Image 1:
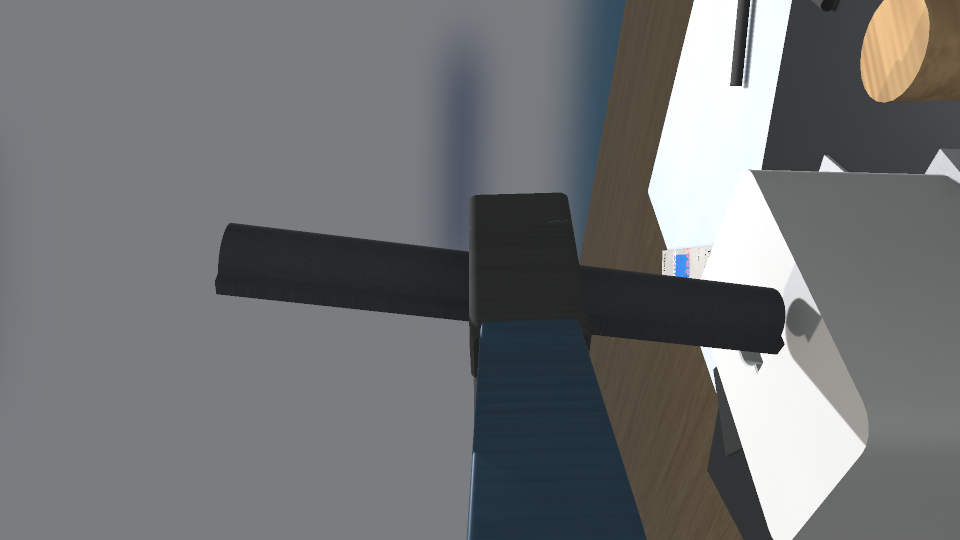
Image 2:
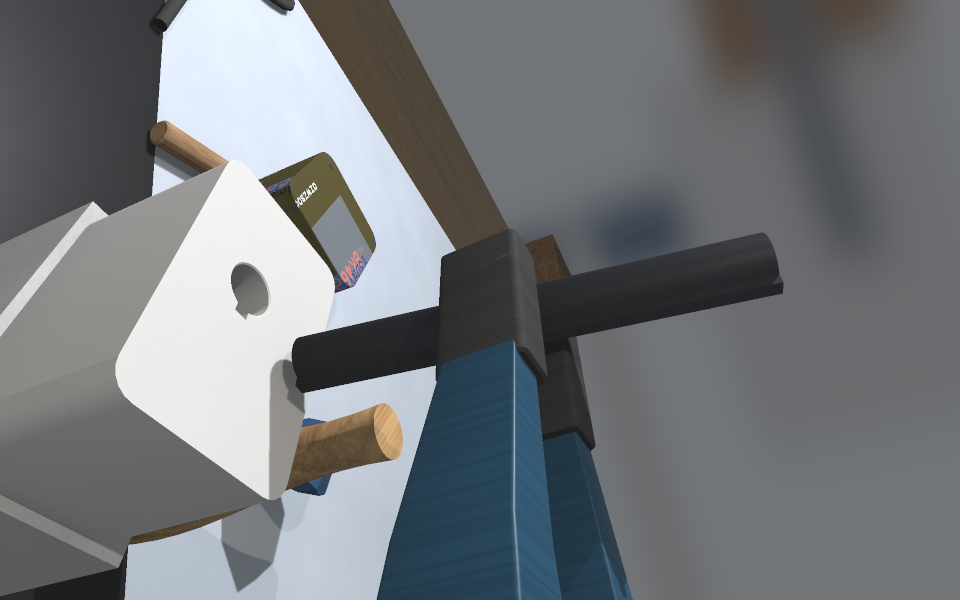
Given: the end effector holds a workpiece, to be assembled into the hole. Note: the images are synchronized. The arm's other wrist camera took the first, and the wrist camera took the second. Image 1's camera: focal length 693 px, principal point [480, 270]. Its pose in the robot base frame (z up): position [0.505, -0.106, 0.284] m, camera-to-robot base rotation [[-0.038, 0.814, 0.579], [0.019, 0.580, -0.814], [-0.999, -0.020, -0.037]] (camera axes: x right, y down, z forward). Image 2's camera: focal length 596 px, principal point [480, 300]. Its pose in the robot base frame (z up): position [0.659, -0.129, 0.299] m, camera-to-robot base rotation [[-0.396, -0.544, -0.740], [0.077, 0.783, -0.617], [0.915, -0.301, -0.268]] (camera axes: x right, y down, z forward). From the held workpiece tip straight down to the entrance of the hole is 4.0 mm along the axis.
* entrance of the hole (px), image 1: [748, 338]
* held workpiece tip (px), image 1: [768, 318]
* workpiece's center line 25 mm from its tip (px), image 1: [626, 301]
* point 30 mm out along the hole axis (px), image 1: [594, 335]
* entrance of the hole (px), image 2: [251, 289]
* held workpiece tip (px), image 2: [305, 362]
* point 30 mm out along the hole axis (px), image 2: [384, 239]
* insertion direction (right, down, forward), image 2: [-0.92, 0.30, 0.27]
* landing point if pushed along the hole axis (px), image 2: [289, 367]
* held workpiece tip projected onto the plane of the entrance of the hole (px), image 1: [790, 318]
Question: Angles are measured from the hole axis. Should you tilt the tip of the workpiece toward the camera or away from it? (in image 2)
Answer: away
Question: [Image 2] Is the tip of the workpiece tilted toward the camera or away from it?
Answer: toward
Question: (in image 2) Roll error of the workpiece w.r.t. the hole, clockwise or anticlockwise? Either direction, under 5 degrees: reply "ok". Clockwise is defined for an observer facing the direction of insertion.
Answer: ok
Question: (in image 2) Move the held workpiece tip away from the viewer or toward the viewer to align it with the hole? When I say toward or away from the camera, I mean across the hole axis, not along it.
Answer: toward
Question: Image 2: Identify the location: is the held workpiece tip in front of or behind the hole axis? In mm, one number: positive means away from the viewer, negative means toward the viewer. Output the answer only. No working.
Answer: 2.4
